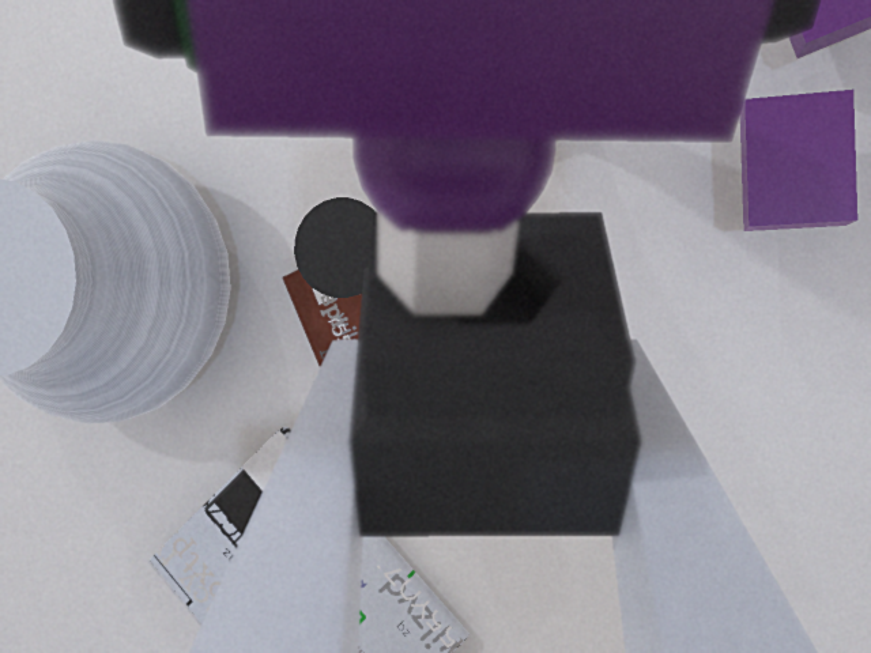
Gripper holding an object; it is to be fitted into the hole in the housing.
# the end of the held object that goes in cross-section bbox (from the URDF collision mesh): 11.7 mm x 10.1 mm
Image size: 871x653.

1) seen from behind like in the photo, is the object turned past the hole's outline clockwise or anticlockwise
anticlockwise

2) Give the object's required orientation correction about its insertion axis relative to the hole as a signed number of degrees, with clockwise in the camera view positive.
2.8°

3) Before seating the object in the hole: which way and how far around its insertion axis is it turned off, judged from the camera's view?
counterclockwise 2.8°

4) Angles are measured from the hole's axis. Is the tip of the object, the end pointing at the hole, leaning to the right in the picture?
No

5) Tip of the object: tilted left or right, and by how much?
Left by 2.6°

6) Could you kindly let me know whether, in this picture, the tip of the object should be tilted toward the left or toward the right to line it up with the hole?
The tip should be tilted toward the right.

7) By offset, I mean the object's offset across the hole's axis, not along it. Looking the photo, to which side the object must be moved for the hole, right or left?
Right

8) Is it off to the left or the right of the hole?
left

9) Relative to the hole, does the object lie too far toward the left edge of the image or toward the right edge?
It lies too far toward the left edge.

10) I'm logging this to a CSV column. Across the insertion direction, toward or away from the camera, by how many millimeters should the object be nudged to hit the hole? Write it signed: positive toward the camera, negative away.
-0.6

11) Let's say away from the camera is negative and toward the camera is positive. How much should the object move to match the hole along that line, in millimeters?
-0.6 mm
